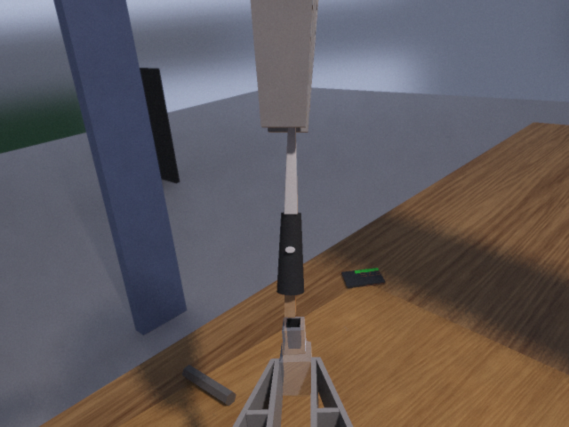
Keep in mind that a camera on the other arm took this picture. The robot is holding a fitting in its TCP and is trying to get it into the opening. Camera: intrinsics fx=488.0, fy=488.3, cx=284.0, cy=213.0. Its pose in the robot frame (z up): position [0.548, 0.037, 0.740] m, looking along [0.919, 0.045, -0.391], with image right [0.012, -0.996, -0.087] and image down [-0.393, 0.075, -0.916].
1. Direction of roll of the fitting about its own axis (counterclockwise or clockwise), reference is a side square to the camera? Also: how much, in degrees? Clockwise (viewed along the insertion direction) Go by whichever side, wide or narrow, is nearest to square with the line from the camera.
Unclear from this view: somewhere between 27° clockwise and 1° counterclockwise. I'd look again from closer, or from another side.
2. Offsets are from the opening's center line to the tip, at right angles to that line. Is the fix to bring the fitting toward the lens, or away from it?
Away from the lens, 1.8 mm.
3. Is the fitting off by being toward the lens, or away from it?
Toward the lens, 1.8 mm.
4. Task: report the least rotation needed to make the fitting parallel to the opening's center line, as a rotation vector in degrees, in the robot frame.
[-4, -10, 1]
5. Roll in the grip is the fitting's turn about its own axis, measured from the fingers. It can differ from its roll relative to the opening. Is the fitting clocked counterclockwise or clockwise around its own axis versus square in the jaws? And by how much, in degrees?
Can't tell exactly from this view: somewhere between 9° clockwise and 19° counterclockwise. I'd look again from closer, or from another side.
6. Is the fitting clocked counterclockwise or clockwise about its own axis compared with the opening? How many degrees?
Unclear from this view: somewhere between 8° clockwise and 20° counterclockwise. I'd look again from closer, or from another side.
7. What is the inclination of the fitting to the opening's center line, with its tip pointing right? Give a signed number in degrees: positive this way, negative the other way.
-5
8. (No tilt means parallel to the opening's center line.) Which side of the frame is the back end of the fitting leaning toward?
Right
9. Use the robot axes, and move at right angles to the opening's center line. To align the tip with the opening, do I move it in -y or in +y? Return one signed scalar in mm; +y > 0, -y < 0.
-0.7
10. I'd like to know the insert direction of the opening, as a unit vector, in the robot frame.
[-0.15, 0.01, -0.99]
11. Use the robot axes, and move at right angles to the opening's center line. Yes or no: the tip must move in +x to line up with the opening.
yes
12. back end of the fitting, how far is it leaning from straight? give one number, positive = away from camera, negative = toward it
+10°
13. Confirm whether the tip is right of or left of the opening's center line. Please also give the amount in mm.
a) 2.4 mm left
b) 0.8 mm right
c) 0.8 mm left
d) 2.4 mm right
c
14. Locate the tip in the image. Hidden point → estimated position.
x=290, y=315
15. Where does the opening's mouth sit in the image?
x=293, y=322
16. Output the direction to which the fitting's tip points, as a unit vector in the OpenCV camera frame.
[-0.01, 1.00, 0.08]
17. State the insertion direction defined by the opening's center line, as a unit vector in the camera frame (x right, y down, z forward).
[0.07, 0.97, 0.25]
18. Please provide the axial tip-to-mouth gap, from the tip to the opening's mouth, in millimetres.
3.6 mm
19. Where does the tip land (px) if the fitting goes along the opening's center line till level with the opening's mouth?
x=291, y=325
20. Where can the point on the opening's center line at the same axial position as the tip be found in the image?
x=292, y=312
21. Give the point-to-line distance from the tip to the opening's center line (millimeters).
2.0 mm
